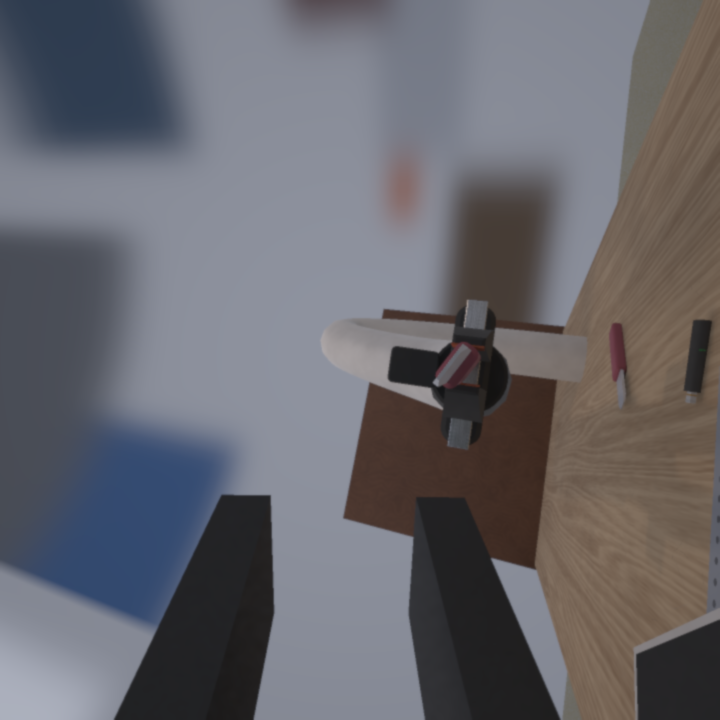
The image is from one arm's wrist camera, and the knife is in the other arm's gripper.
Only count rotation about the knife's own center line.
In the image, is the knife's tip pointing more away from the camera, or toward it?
toward
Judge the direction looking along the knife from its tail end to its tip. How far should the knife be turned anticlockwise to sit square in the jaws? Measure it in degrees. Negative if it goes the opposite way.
-29.6
